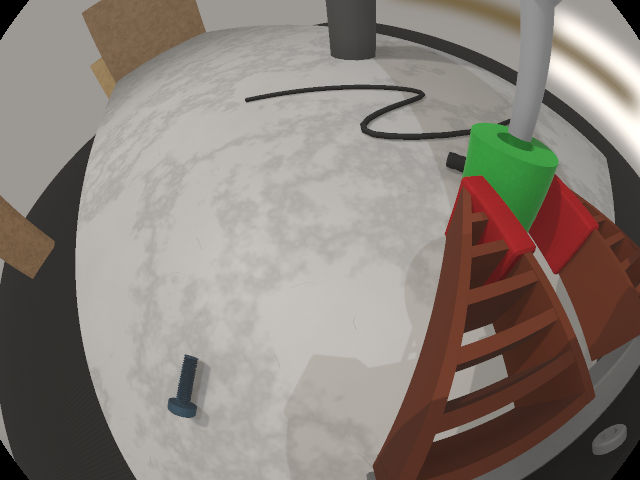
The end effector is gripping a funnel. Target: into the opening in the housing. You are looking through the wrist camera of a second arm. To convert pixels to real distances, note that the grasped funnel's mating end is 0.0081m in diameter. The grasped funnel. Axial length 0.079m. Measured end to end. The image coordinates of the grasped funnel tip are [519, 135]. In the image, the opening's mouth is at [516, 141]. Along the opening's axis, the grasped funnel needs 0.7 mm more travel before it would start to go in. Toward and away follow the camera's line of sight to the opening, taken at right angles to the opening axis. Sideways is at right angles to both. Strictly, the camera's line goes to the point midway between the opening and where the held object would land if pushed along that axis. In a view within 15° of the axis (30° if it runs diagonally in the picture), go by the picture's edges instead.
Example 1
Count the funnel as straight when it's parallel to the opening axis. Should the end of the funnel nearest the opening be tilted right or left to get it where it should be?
right

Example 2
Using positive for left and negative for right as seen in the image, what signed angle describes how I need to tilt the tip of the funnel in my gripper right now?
-2°

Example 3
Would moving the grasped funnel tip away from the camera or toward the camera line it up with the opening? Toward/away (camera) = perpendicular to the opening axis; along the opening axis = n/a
toward

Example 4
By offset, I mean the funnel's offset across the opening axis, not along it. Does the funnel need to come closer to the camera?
Yes.
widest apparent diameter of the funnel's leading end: 25 px
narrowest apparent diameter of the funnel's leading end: 6 px
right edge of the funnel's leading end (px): [530, 141]
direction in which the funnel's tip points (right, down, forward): [0.10, 0.69, 0.72]
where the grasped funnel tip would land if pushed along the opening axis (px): [518, 138]
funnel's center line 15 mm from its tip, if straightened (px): [529, 78]
